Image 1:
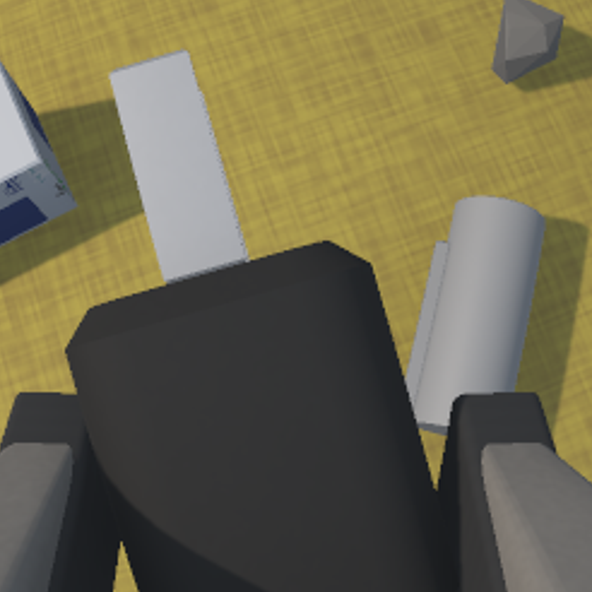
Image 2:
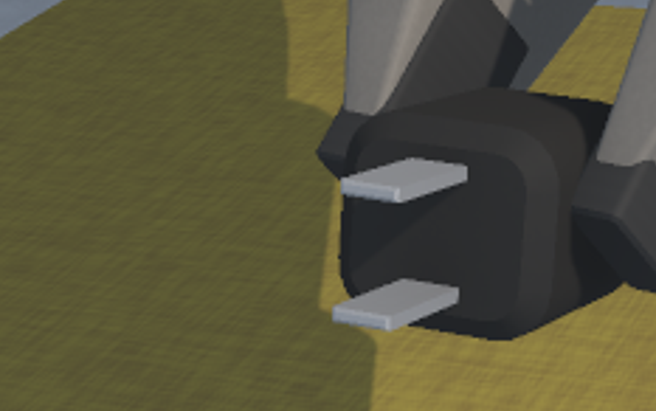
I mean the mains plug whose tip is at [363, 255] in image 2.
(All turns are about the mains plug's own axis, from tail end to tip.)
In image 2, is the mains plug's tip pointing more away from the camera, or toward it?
toward
